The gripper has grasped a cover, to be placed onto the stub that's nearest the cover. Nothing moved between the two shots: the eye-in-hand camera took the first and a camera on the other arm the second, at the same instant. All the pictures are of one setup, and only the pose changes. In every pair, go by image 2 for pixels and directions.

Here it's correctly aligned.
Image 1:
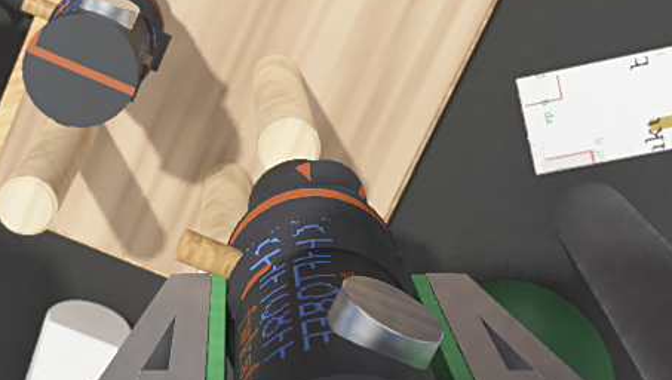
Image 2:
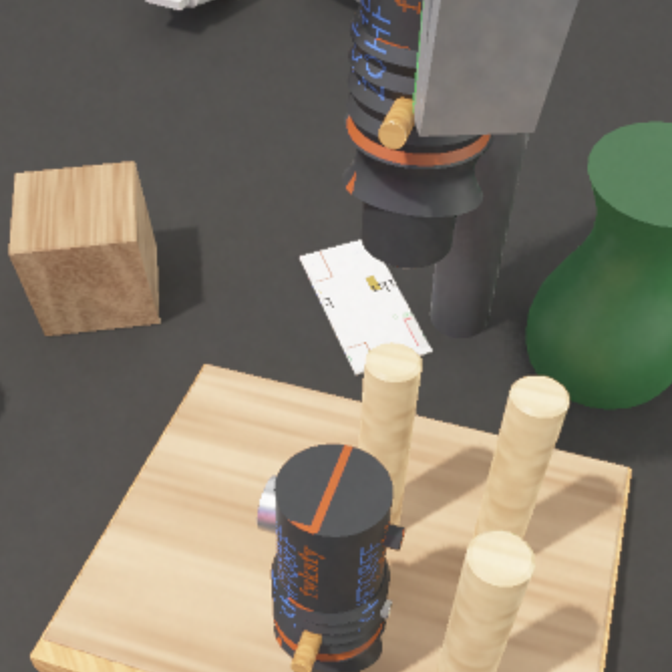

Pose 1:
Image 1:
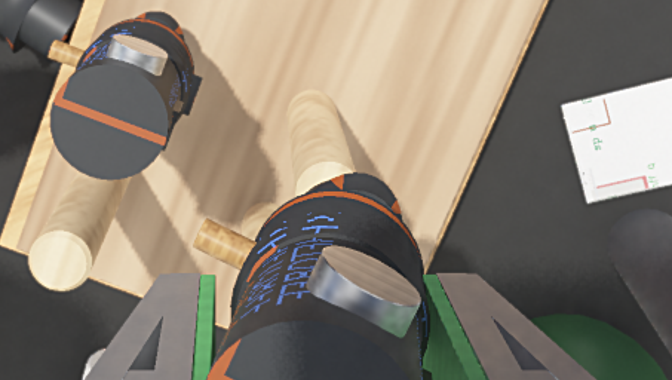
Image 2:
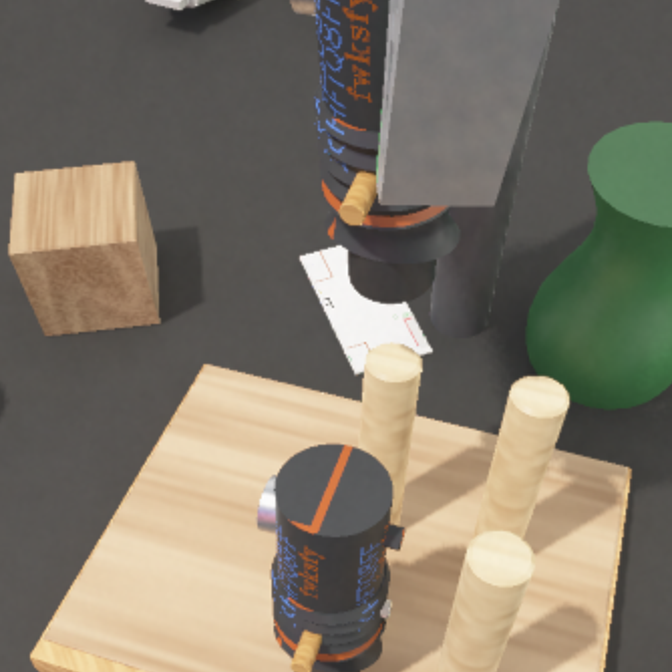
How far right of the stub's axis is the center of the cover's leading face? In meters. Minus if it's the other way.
-0.0019

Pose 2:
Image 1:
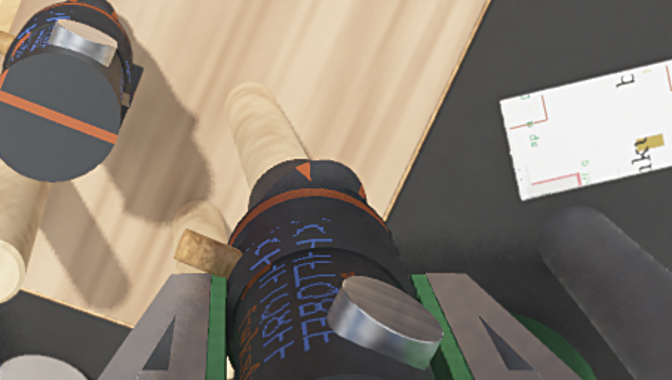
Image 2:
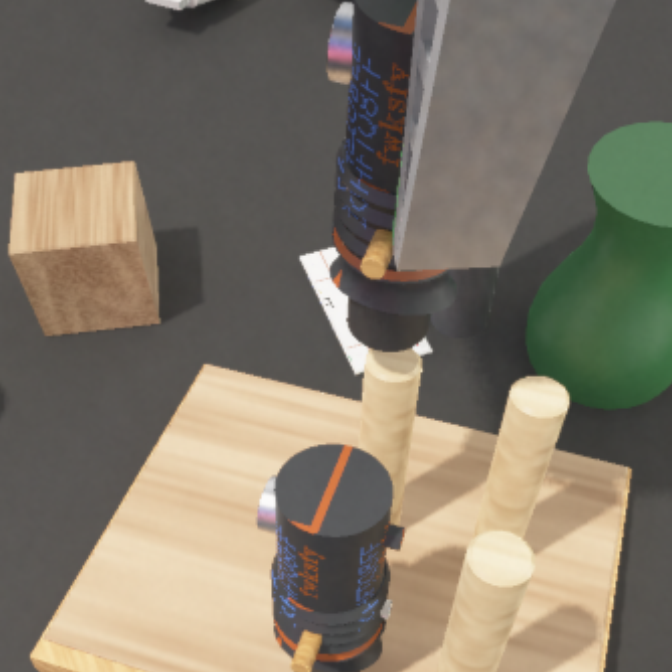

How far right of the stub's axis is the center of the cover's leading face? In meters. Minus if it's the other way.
-0.0018
